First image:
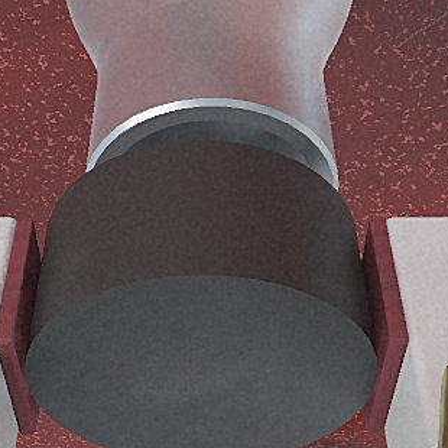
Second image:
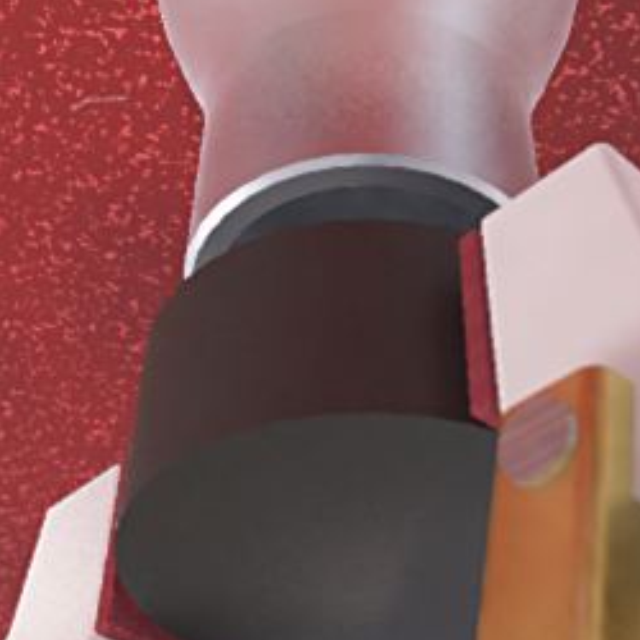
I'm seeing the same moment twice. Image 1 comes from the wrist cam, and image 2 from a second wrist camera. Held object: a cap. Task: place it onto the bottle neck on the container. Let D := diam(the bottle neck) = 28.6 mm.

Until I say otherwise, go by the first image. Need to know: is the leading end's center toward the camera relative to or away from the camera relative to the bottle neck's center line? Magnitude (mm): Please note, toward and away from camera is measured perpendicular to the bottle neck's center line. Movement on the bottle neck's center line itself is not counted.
Away, 1.2 mm
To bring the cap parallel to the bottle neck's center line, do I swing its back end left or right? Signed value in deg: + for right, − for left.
0
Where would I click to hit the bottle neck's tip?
x=211, y=195
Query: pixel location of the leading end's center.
x=201, y=247
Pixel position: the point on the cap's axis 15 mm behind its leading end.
x=201, y=371
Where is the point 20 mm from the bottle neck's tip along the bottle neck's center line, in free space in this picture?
x=213, y=351
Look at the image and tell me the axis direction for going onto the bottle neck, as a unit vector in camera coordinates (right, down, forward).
[0.00, -0.68, 0.73]
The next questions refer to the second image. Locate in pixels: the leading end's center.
x=368, y=373
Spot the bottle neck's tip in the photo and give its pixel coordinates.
x=367, y=295
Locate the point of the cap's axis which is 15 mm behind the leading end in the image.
x=368, y=552
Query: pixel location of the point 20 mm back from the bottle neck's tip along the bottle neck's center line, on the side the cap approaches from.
x=368, y=520
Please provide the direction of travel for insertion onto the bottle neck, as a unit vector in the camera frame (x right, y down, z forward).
[0.00, -0.68, 0.73]
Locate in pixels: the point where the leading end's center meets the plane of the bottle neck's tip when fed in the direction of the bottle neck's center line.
x=368, y=309
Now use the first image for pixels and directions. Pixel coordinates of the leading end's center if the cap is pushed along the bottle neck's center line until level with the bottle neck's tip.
x=201, y=202
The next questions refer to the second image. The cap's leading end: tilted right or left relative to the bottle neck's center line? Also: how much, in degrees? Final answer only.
0°
